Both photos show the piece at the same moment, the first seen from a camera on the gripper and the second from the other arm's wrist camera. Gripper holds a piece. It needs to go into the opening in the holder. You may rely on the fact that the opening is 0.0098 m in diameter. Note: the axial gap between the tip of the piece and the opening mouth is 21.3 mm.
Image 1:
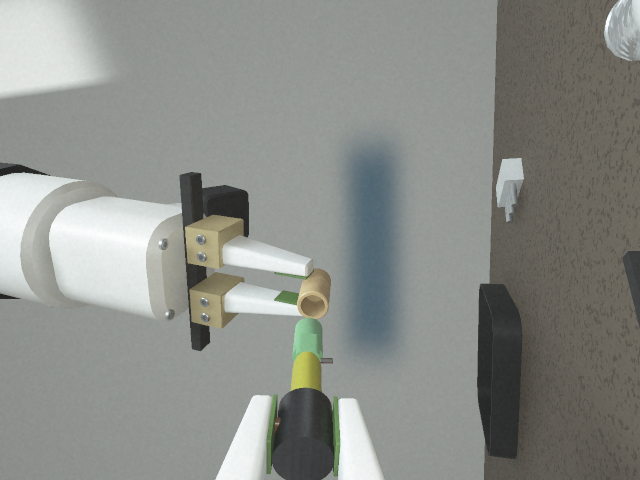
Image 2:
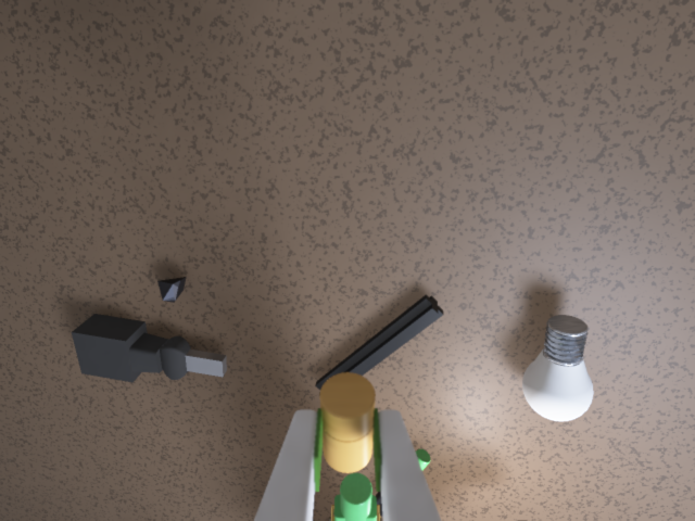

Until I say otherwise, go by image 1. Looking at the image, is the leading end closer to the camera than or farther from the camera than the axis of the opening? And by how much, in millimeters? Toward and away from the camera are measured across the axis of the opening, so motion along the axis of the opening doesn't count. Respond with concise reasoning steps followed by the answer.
Image 1: leading end at x=308, y=328, opening at x=312, y=306
Image 2: leading end at x=356, y=488, opening at x=347, y=449
Let g be the gap along the axis, d the offset away from image 1's camera, and s the offset to the right in image 1
s ≈ 0.0 mm
In image 1 it looks 8.0 mm out along the axis: 0.48 g + 0.88 d = 8.0
In image 2 it looks 2.5 mm across the axis (right is positive): -0.99 d - 0.11 s = 2.5
Solving: g = 21.3 mm, d = -2.5 mm
Final answer: 2.5 mm closer

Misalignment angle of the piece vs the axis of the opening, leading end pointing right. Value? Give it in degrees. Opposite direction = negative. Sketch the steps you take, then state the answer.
Leading end at x=308, y=328
50 mm back along its center line: x=303, y=445
If it were straight, that would be at x=289, y=443
The difference has a component of 14.6 px right
At about 4.31 px/mm, that's 14.6 / 4.31 = 3.4 mm
Its rear end leans asin(3.4 / 50) = 4° that way, so its leading end points left
Final answer: -4
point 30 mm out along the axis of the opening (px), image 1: x=305, y=349
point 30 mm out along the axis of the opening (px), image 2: x=347, y=503
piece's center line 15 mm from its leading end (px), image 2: x=355, y=508
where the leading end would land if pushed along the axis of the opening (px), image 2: x=357, y=449
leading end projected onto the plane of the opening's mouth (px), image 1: x=313, y=300
